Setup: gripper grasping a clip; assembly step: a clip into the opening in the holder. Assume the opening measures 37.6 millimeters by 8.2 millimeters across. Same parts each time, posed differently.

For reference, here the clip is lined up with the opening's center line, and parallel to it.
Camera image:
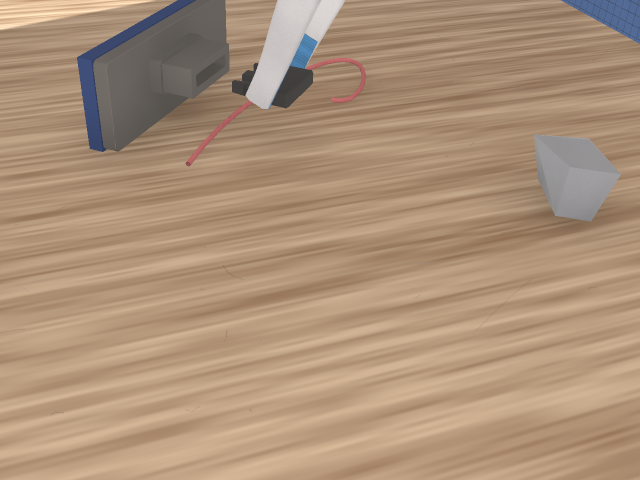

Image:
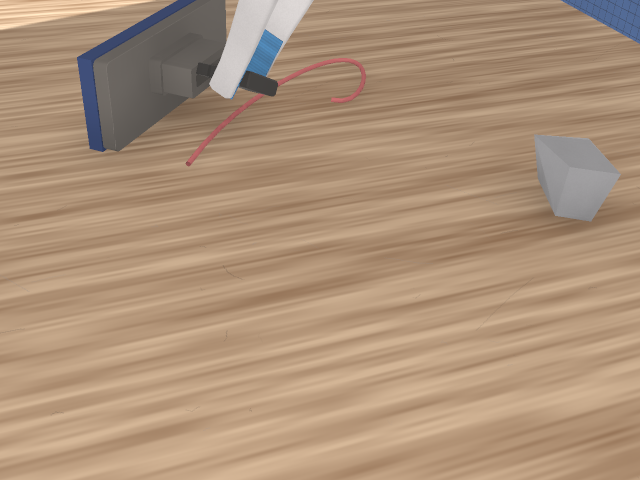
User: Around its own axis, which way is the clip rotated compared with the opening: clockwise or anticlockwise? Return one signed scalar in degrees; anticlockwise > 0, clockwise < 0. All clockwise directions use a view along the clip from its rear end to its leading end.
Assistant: -29.6
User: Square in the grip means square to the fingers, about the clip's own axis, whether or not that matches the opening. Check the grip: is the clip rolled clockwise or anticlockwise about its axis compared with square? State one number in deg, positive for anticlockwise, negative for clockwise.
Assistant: -20.7
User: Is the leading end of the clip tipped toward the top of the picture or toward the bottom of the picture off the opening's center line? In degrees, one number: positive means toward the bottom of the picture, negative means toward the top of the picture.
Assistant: -1.1
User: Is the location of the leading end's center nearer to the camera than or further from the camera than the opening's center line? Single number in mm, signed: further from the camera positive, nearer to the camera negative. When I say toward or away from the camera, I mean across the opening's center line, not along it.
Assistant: -2.8
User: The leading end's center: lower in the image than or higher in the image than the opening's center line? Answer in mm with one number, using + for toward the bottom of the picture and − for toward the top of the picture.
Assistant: 1.3
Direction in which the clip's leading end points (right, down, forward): [-0.90, -0.27, 0.33]
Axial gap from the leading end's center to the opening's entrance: 1.1 mm

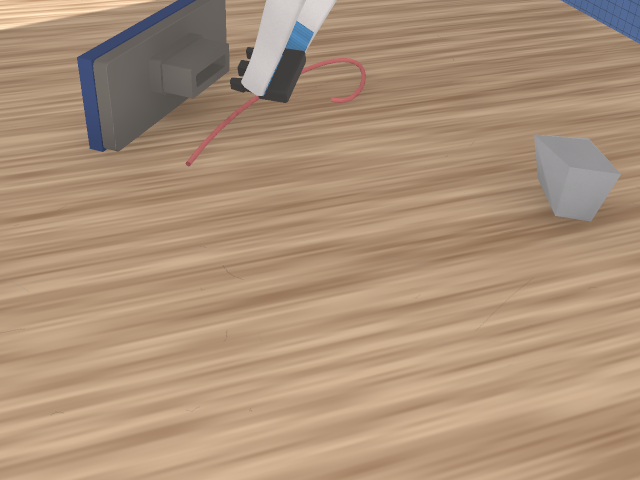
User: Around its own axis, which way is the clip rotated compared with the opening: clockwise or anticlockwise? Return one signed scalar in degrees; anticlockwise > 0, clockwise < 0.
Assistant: 18.7
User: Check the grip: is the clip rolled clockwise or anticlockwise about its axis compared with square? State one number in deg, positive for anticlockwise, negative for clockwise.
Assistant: 18.7
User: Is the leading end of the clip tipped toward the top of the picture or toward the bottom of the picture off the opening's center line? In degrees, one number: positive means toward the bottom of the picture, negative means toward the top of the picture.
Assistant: 2.5
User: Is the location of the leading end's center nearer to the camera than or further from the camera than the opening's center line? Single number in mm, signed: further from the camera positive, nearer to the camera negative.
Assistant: 10.8
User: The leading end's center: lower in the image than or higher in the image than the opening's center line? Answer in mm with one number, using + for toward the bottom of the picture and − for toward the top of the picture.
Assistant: -5.0
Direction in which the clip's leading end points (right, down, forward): [-0.96, -0.19, 0.21]
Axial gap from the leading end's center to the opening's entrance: 13.5 mm

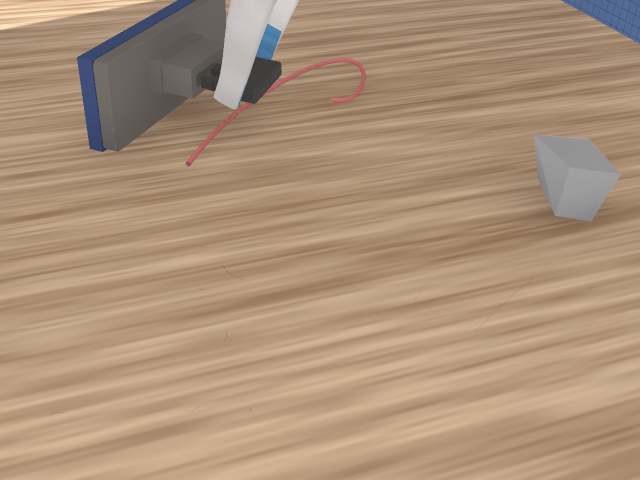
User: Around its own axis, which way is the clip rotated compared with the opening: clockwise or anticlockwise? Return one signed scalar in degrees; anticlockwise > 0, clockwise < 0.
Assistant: 5.4
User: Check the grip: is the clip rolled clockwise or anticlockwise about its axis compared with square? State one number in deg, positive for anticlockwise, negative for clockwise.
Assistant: -7.5
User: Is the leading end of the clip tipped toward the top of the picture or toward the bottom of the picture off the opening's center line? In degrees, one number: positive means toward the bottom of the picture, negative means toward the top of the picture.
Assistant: -0.4
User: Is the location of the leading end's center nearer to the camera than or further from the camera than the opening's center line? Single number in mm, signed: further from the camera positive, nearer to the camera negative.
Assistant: -0.5
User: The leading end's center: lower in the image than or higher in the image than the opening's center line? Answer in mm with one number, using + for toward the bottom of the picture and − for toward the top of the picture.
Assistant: -0.1
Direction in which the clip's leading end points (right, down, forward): [-0.93, -0.25, 0.27]
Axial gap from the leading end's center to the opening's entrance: 1.8 mm

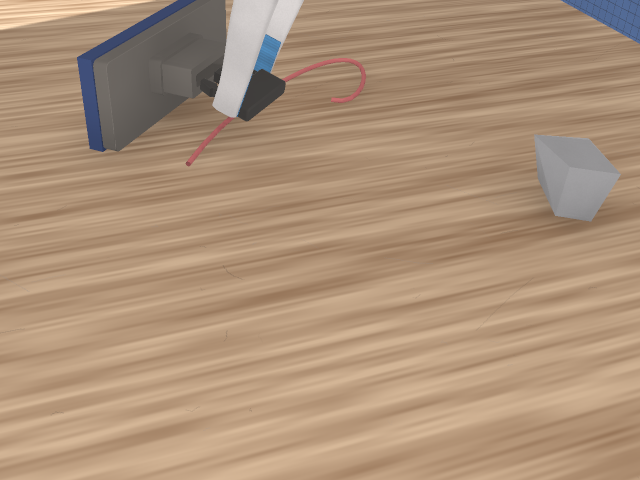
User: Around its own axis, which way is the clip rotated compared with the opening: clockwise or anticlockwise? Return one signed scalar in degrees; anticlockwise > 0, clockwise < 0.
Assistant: 7.1
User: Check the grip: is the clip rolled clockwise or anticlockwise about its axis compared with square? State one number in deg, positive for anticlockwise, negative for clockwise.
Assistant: 3.8
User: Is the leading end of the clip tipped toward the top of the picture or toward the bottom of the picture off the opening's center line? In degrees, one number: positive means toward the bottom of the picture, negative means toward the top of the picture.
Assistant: -15.6
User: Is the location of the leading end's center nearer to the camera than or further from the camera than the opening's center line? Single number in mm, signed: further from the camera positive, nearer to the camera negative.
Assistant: -7.4
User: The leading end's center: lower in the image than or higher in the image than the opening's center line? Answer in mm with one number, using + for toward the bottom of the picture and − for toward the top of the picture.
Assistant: 1.2
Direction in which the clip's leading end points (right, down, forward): [-0.83, -0.50, 0.25]
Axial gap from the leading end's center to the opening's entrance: 7.9 mm

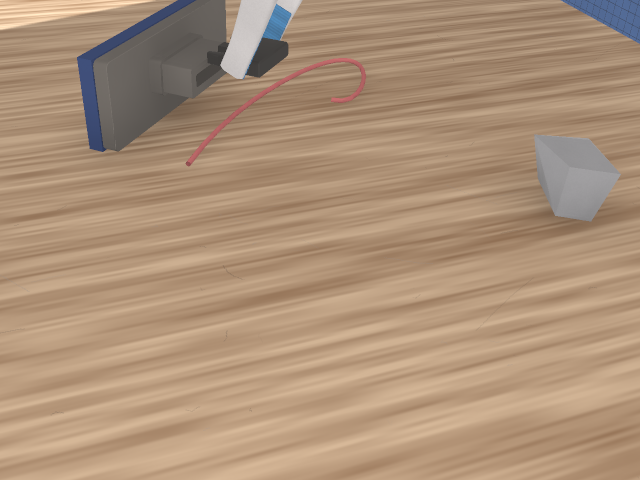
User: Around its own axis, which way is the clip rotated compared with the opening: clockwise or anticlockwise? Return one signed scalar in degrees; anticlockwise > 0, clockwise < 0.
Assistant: 0.0
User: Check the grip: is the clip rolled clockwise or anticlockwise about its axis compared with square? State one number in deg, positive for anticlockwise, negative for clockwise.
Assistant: 0.0
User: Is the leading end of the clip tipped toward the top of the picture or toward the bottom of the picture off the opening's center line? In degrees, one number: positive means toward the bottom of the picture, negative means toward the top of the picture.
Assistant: 0.2
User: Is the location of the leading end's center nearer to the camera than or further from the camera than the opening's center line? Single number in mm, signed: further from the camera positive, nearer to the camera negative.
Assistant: 6.3
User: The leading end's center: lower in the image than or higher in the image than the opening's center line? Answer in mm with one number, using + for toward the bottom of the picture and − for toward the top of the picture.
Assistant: -13.8
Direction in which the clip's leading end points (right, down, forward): [-0.92, -0.25, 0.32]
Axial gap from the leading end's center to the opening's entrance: 0.7 mm

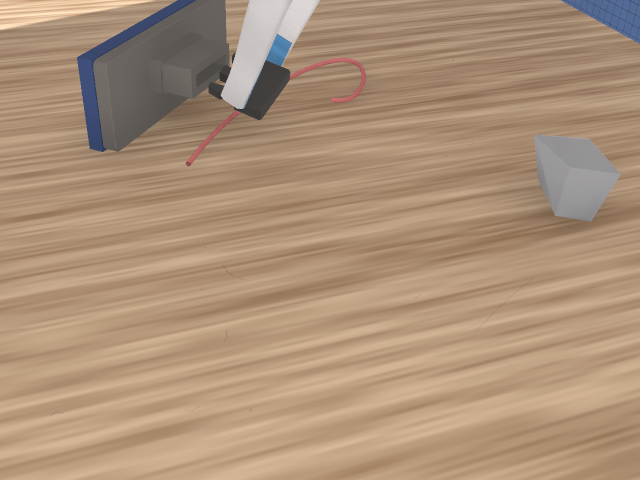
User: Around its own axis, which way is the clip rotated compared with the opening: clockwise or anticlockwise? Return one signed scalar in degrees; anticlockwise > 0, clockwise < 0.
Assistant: 18.8
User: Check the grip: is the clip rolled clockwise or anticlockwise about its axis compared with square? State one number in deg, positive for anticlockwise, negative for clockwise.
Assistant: 18.8
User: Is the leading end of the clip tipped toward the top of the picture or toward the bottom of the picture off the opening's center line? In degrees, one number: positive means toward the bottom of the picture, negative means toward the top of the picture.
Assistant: -10.3
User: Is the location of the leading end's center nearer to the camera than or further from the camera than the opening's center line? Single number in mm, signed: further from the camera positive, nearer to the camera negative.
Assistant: 0.5
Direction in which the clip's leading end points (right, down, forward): [-0.90, -0.41, 0.17]
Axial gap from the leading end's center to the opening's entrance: 7.1 mm

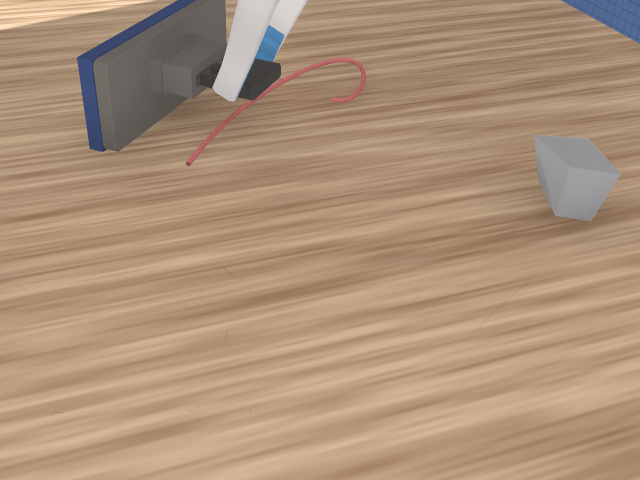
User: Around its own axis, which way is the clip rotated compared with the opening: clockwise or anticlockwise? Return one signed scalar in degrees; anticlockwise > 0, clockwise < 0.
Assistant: 0.0
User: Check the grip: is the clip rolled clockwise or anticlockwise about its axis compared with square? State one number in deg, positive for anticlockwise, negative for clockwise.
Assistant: 0.0
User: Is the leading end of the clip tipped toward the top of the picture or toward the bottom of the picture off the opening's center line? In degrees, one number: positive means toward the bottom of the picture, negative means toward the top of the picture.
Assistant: 0.0
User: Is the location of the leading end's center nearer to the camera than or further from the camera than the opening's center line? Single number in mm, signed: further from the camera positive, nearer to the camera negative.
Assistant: -0.4
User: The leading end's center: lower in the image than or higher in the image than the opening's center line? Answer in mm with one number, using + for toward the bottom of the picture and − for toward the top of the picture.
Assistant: -0.2
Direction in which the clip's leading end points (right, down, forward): [-0.93, -0.25, 0.28]
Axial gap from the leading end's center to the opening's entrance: 1.2 mm
